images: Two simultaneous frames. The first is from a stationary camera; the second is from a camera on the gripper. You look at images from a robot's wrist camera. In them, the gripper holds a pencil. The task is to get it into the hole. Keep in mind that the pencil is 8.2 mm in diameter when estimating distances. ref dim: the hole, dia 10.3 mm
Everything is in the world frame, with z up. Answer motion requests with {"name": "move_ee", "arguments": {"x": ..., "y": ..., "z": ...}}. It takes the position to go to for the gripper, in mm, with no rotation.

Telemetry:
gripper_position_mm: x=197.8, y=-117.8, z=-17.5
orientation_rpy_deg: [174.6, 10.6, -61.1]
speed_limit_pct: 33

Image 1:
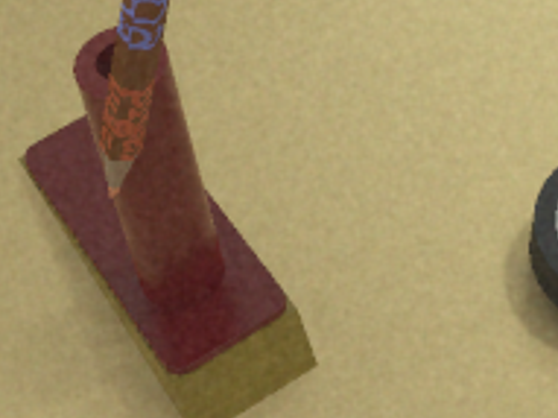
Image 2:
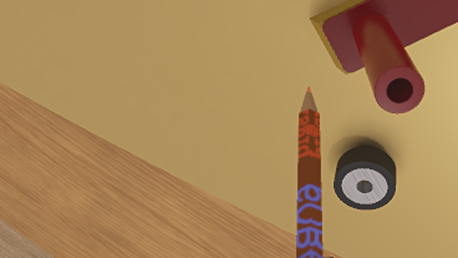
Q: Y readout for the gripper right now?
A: -117.8 mm
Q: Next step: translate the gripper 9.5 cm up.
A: {"name": "move_ee", "arguments": {"x": 197.8, "y": -117.8, "z": 77.5}}
